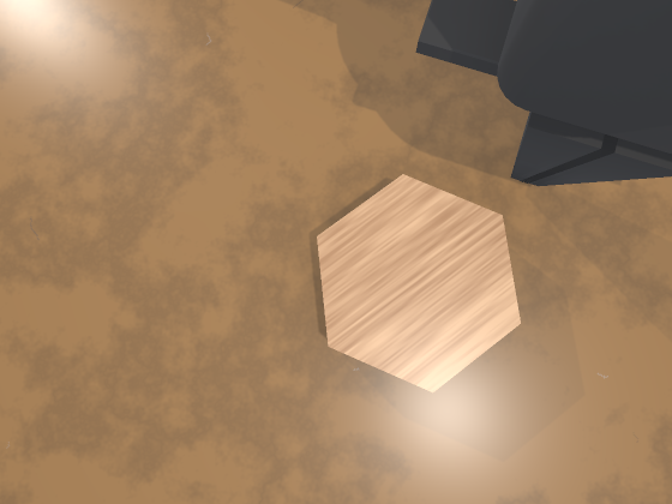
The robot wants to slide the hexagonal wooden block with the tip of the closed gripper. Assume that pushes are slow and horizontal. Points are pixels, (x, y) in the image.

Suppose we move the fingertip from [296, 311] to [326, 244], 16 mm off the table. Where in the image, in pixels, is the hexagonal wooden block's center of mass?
[413, 282]

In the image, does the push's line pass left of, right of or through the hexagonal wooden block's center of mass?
Left of it

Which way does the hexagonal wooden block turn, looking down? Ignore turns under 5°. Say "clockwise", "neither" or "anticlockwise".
clockwise
